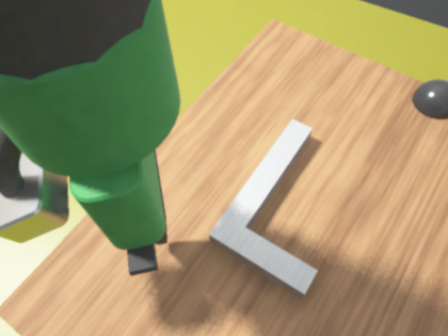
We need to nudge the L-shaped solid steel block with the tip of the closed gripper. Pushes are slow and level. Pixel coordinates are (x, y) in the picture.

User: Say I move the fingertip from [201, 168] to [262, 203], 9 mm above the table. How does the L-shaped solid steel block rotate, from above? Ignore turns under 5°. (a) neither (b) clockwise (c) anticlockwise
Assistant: a

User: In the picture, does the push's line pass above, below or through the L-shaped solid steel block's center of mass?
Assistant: Through it

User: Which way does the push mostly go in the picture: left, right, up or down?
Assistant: right
